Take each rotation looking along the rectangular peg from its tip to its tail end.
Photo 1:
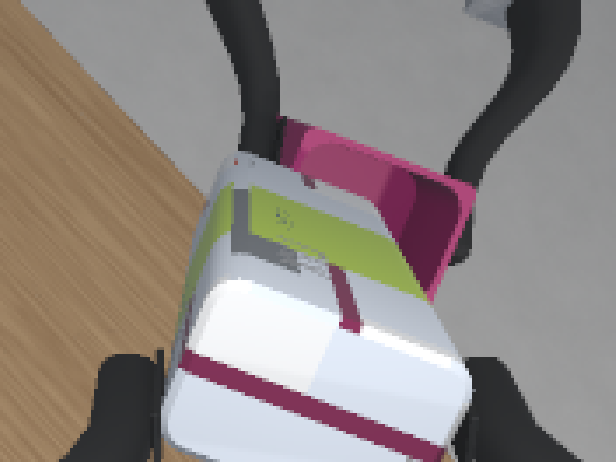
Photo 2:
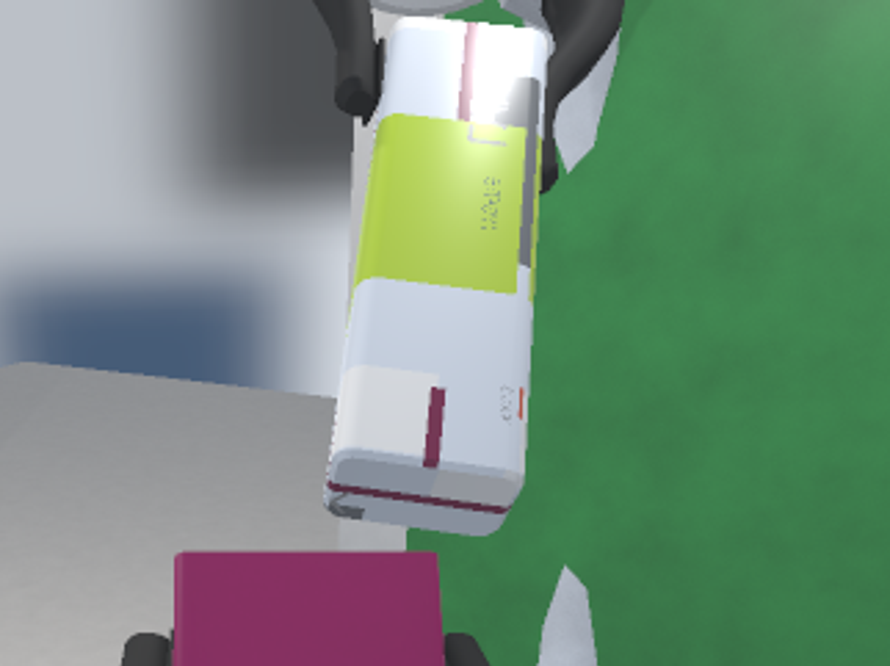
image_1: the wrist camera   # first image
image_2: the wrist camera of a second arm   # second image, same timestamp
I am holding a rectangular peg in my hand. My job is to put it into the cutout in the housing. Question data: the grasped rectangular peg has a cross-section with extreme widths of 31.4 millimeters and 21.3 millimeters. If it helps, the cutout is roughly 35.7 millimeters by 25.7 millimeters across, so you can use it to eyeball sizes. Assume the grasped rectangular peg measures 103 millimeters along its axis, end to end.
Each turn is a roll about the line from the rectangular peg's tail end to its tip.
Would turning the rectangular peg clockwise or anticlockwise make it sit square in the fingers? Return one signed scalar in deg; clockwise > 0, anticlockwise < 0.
21

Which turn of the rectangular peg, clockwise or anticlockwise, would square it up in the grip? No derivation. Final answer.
Clockwise

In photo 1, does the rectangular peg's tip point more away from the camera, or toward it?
Away
